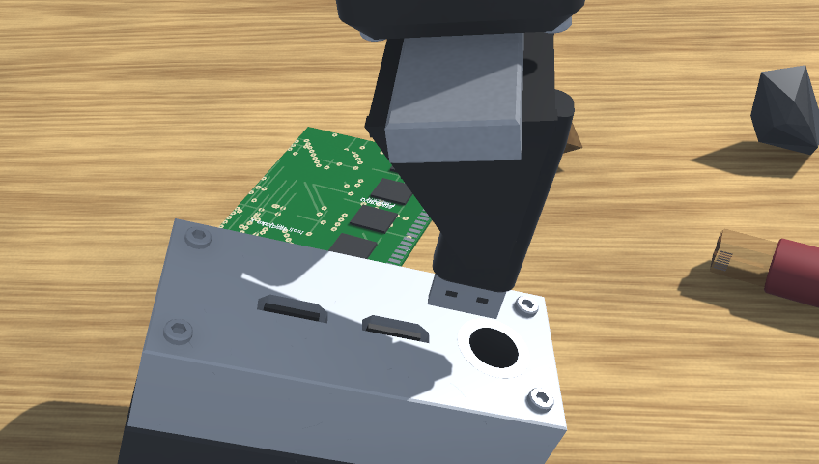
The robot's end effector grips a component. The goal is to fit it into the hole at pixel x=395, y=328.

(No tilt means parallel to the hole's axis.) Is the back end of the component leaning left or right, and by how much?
Left, 6°
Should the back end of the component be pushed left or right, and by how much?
Right, 6°
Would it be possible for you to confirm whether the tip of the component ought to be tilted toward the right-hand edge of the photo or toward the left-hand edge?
It ought to be tilted toward the left-hand edge.
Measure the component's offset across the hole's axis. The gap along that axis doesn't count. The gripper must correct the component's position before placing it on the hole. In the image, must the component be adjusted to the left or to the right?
To the left
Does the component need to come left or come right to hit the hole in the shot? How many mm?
Left, 10 mm
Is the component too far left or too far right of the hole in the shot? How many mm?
Right, 10 mm
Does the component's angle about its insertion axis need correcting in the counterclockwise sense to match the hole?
Yes.
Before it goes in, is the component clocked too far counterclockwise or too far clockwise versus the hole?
clockwise
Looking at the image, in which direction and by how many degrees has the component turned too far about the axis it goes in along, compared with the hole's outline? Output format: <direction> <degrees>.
clockwise 7
